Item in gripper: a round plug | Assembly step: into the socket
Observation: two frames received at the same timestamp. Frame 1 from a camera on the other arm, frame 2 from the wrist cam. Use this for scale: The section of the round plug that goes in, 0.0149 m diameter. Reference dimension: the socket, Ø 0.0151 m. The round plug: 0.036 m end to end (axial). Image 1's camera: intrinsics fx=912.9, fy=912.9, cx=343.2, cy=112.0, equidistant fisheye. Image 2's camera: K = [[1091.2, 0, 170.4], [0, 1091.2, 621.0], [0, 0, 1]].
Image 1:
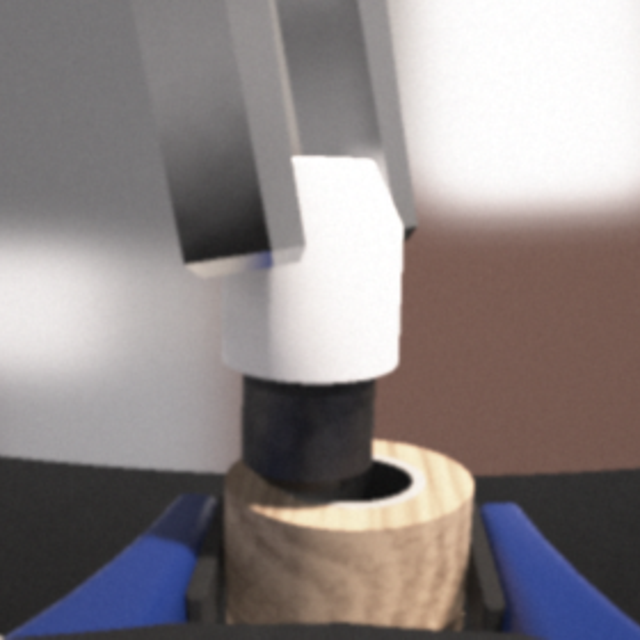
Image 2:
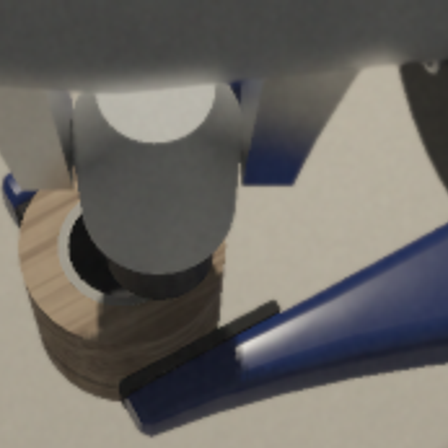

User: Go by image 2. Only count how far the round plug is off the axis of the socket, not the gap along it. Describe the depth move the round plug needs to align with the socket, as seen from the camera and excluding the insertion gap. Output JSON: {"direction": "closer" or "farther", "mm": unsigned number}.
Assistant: {"direction": "farther", "mm": 2.8}
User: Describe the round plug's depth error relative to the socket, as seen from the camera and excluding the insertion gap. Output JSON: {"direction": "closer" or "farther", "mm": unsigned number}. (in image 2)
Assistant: {"direction": "closer", "mm": 2.8}
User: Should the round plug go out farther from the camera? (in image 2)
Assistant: Yes
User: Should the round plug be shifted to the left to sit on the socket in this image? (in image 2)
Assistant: Yes
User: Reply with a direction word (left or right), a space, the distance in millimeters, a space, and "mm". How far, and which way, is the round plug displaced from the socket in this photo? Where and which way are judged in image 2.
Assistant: right 5.2 mm
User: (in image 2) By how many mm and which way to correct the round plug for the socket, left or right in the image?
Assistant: 5.2 mm left
